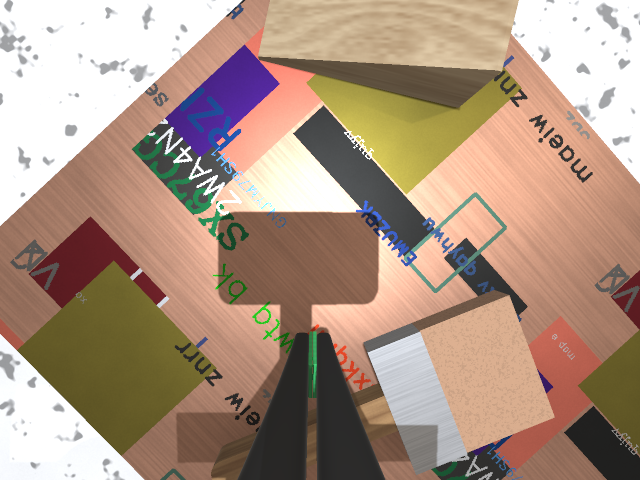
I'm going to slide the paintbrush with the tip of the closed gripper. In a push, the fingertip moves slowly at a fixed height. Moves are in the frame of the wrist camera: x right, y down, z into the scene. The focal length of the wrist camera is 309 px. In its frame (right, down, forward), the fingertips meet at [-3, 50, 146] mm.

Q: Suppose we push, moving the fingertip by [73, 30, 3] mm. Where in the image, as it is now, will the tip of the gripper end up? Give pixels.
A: [464, 407]

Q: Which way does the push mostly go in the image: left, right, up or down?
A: right

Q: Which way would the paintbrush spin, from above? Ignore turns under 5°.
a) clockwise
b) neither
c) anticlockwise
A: a
